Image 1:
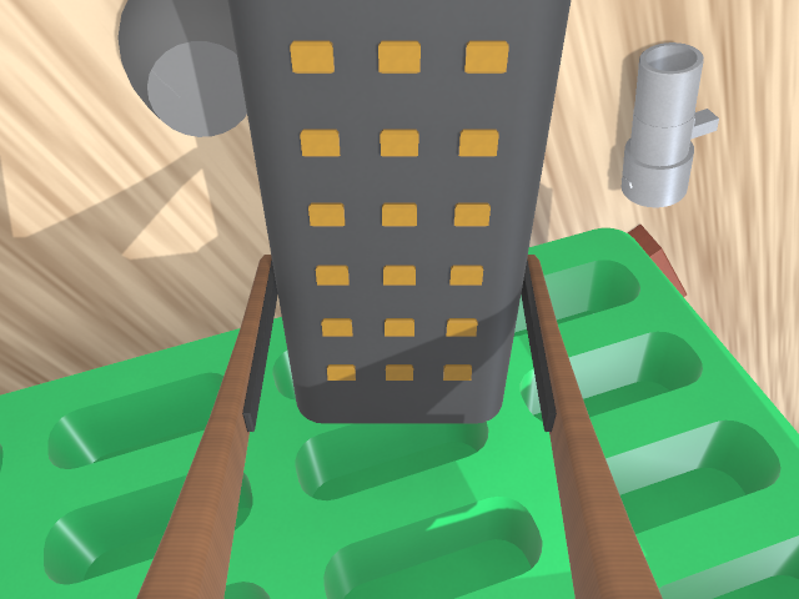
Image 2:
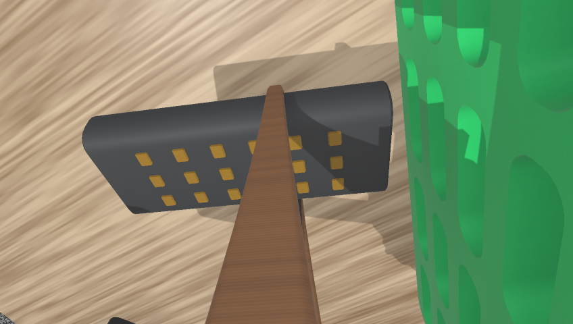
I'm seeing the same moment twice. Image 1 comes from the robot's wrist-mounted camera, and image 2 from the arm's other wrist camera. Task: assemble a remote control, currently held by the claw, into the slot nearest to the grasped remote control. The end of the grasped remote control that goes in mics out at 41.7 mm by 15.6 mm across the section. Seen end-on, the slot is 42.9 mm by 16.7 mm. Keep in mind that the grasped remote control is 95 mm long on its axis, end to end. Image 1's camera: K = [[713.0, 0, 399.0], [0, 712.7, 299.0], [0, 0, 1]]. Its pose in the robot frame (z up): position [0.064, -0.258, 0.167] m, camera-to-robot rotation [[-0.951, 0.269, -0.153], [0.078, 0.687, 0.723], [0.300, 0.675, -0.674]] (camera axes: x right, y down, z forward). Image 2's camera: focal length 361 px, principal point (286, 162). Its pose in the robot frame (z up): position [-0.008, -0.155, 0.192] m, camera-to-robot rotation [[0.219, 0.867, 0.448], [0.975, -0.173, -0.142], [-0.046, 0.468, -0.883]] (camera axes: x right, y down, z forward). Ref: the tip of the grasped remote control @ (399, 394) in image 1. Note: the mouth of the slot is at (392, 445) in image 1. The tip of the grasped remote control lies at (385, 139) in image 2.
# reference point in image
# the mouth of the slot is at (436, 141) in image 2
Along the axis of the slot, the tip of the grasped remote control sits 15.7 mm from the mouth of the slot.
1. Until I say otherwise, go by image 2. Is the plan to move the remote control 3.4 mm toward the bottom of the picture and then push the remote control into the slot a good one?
No. Tilt the remote control's tail end 4.1 degrees toward the bottom of the picture and 2.2 degrees away from the viewer, pivoting on its leading end. Roll it 17.4 degrees anticlockwise, as seen from its tail end. Then make that move, and guide it straight in.

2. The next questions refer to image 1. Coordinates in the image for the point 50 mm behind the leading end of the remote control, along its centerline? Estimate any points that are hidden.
(399, 197)

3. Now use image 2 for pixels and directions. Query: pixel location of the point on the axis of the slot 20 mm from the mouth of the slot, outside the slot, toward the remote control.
(374, 152)

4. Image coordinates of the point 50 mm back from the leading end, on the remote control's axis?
(237, 155)

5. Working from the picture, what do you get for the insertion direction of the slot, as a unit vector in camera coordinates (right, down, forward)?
[0.97, -0.17, -0.14]

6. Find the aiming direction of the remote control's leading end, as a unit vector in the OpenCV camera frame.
[0.99, -0.10, -0.10]

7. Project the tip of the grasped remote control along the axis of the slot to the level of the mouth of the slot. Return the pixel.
(434, 131)

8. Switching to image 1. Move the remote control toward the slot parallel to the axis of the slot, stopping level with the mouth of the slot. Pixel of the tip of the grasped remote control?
(405, 436)

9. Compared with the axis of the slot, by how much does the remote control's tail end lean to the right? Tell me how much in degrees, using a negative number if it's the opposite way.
+4.6
